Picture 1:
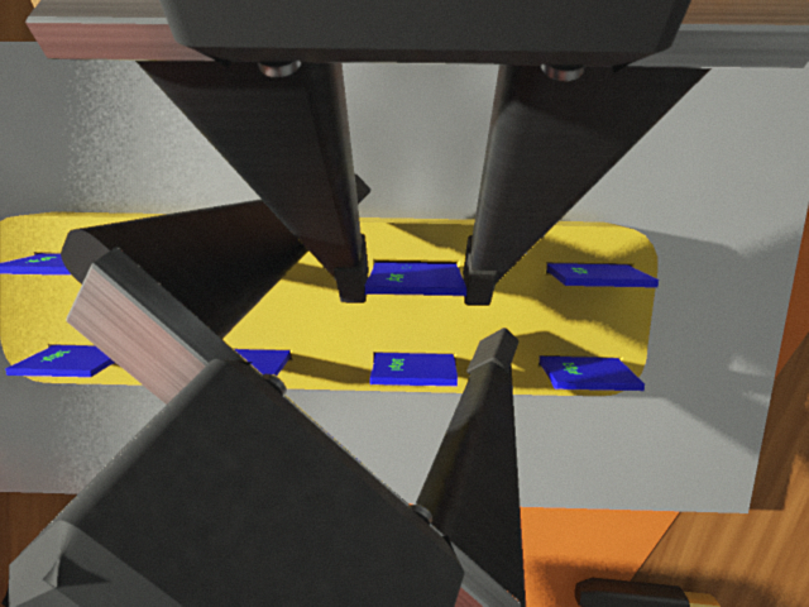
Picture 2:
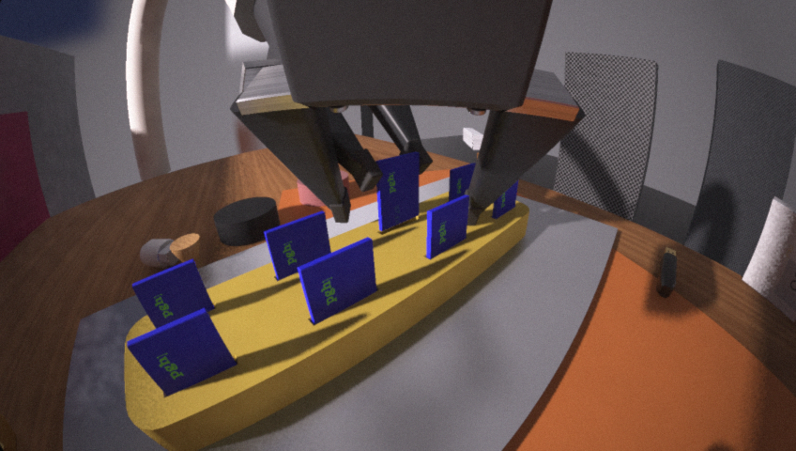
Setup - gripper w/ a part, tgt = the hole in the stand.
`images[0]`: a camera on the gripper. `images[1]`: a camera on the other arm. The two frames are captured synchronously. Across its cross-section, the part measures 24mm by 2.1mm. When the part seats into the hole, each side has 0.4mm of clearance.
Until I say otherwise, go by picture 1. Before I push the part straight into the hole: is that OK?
Yes. It's lined up and straight, so slide it straight in.
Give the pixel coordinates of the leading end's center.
[415, 267]
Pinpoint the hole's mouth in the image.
[416, 265]
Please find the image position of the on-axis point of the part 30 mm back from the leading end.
[415, 289]
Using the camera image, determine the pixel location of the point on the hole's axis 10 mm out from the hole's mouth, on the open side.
[416, 272]
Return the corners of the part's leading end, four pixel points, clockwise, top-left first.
[375, 262], [457, 264], [456, 271], [375, 269]
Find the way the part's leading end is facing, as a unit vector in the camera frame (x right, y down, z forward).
[0.02, -0.24, 0.97]
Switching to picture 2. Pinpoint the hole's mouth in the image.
[400, 224]
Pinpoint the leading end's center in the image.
[400, 222]
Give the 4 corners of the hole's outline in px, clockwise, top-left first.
[378, 232], [415, 215], [420, 217], [382, 234]
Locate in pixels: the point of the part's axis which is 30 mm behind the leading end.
[398, 160]
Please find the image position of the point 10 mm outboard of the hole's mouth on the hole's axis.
[399, 205]
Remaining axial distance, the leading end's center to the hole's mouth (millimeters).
1.2 mm
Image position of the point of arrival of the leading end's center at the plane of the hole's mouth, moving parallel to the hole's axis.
[400, 224]
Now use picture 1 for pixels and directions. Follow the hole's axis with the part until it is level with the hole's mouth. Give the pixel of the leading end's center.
[415, 266]
